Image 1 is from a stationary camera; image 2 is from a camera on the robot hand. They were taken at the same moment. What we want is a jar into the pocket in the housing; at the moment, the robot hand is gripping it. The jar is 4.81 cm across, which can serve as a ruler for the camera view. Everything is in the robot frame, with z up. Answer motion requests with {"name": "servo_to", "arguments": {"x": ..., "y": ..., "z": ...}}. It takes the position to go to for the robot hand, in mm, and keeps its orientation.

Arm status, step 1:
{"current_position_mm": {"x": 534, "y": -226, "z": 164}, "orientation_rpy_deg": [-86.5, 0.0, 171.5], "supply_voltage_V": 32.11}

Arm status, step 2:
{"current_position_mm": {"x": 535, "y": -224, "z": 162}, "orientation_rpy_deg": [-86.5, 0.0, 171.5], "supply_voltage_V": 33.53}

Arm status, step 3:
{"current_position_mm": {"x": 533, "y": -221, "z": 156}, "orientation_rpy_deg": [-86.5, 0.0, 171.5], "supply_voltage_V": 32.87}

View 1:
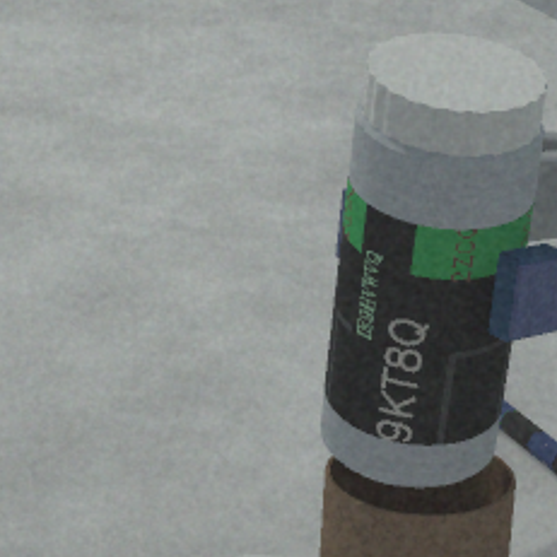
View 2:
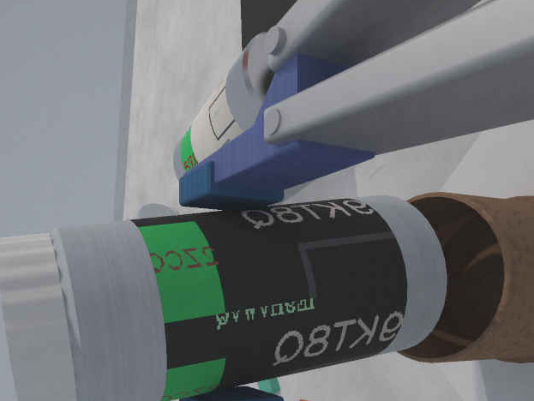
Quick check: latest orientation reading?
[-86.5, 0.0, 171.5]
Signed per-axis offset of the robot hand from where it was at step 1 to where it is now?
{"x": -1, "y": 5, "z": -8}
